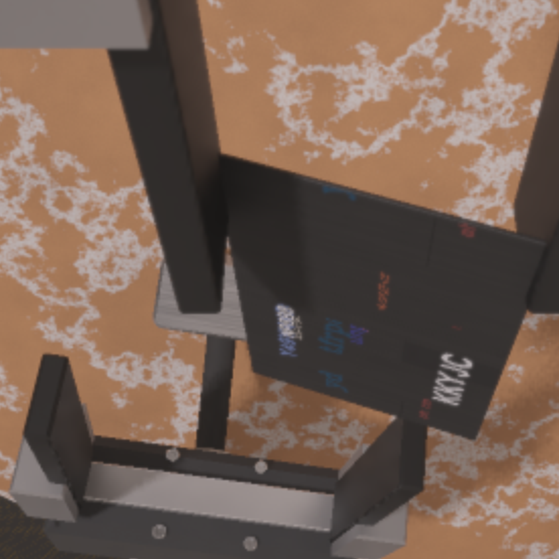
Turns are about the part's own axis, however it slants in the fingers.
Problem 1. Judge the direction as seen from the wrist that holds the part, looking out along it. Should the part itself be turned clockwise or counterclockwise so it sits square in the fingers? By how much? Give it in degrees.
counterclockwise, 18 deg
